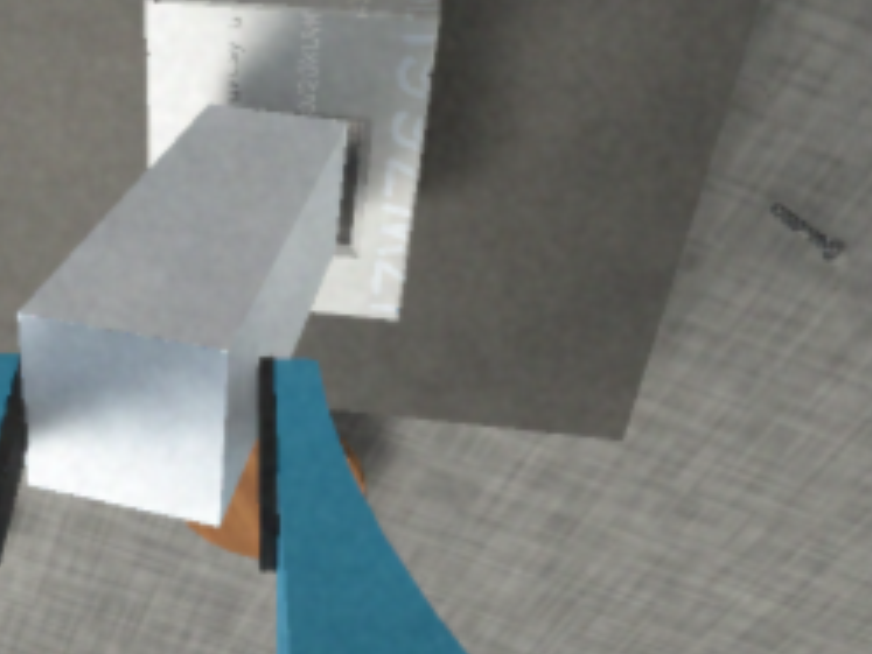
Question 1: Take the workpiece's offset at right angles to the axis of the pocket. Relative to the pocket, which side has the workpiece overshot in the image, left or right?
Left
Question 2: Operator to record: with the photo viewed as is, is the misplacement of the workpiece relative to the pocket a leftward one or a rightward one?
Leftward
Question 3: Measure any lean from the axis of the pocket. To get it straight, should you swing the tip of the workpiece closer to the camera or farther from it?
closer
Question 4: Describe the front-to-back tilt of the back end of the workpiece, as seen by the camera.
Leaning toward the camera
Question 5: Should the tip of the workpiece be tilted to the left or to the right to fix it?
The tip should be tilted to the left.
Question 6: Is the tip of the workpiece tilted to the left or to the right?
The tip is tilted to the right.
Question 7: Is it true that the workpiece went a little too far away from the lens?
No
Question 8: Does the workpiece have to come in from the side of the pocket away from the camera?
No
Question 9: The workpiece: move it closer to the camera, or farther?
Farther
